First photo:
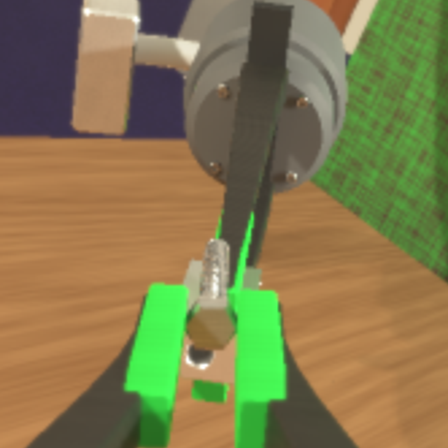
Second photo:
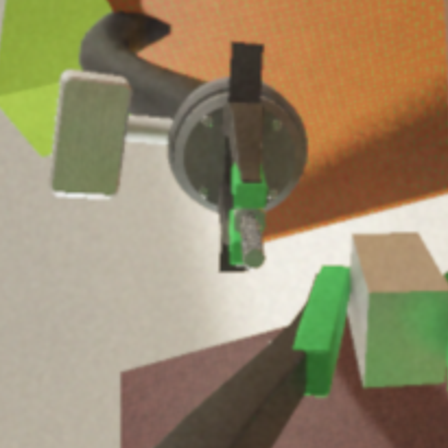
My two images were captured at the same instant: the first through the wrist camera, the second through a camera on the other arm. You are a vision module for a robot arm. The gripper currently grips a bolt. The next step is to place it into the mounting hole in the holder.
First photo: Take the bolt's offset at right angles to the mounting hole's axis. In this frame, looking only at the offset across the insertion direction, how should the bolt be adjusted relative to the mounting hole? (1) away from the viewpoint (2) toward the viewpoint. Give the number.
1
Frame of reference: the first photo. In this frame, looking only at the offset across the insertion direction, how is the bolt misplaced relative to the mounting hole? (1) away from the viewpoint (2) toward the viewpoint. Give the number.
2
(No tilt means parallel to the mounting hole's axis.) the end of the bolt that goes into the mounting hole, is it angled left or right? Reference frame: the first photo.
left
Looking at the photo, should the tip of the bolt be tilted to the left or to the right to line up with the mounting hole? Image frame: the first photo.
To the right.
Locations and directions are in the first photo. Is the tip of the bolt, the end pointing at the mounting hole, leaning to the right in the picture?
No
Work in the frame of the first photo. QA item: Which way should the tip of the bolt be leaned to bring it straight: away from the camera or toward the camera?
The tip should be leaned 4° toward the camera.
